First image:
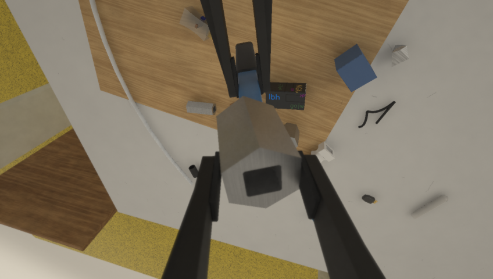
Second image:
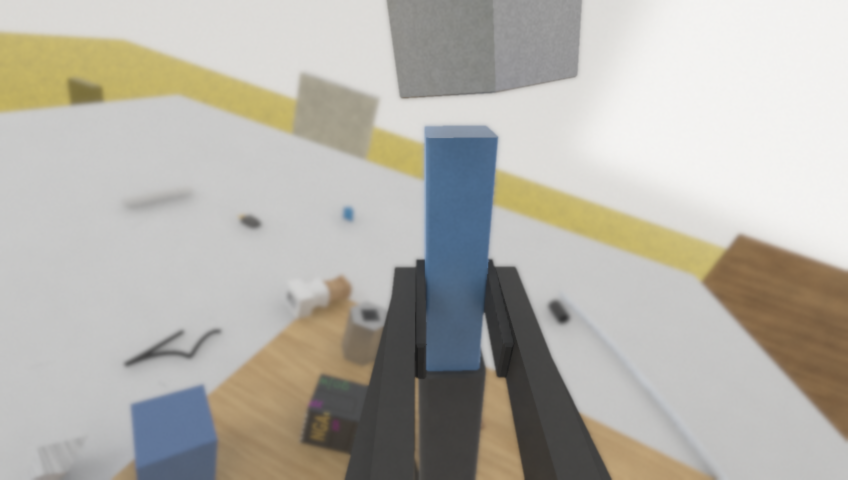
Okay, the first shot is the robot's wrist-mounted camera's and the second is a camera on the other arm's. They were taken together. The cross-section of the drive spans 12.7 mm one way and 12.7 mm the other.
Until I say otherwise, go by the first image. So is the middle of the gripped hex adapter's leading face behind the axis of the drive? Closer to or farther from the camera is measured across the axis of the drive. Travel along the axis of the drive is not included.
no
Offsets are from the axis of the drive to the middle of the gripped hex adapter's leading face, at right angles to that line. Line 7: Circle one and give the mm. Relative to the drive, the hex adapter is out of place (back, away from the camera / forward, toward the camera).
Forward, toward the camera, 3.1 mm
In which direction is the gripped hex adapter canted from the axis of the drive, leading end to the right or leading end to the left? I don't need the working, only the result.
left
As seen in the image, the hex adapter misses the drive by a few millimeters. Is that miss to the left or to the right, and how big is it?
To the left, 3.3 mm
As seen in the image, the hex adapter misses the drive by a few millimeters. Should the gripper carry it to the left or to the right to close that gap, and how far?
To the right, 3.3 mm
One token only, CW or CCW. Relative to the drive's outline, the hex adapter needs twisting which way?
CCW
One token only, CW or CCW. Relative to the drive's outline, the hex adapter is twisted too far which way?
CW
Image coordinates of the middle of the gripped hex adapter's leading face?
(246, 124)
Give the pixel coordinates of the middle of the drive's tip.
(253, 120)
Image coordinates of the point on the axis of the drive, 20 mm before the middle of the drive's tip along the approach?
(255, 144)
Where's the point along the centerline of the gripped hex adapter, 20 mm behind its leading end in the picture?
(254, 150)
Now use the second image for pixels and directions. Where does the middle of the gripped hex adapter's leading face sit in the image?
(481, 84)
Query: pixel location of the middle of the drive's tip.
(458, 130)
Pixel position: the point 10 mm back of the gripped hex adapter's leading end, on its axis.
(477, 16)
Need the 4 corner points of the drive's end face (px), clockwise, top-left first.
(423, 125), (486, 124), (499, 137), (425, 137)
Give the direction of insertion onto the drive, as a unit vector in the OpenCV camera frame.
[0.00, 0.90, 0.44]
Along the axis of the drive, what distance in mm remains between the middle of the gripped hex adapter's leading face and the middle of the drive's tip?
8.2 mm
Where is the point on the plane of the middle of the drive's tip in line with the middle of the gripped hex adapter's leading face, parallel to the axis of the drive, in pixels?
(478, 134)
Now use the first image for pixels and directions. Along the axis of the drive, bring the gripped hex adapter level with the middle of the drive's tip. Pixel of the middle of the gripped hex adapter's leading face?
(246, 115)
